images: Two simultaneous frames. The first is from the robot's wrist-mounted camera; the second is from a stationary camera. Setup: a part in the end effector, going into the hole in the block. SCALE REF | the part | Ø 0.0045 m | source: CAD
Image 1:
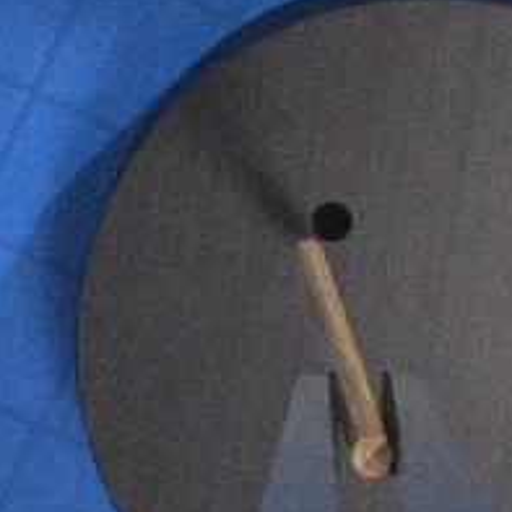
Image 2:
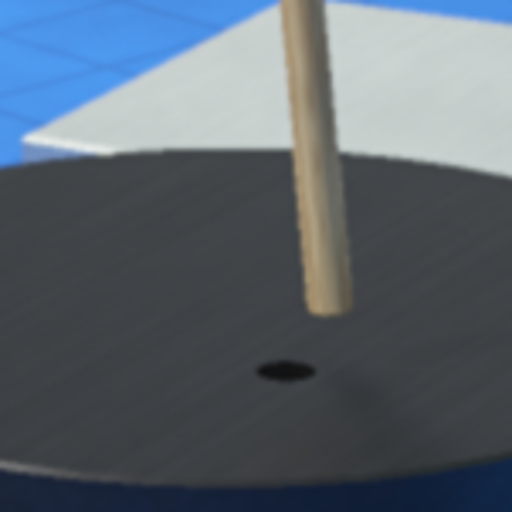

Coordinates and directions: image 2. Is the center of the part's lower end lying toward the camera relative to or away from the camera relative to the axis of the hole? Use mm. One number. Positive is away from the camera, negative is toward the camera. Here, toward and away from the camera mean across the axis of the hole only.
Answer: +1.3
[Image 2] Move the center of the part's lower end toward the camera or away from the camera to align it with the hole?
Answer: Toward
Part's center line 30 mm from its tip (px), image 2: (304, 27)
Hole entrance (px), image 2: (286, 371)
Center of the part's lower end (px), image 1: (307, 253)
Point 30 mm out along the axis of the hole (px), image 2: (284, 92)
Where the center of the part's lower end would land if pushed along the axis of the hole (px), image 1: (306, 240)
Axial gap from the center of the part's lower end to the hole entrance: 6.2 mm
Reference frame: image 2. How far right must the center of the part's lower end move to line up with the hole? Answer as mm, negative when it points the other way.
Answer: -4.5
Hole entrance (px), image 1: (332, 222)
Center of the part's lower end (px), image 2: (331, 310)
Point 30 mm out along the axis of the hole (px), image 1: (338, 290)
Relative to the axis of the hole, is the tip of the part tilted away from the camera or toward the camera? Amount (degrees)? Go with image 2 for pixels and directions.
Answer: Toward, 2°
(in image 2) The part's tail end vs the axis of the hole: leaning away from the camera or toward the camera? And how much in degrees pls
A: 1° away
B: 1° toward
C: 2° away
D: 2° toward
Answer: C
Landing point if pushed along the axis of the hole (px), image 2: (331, 367)
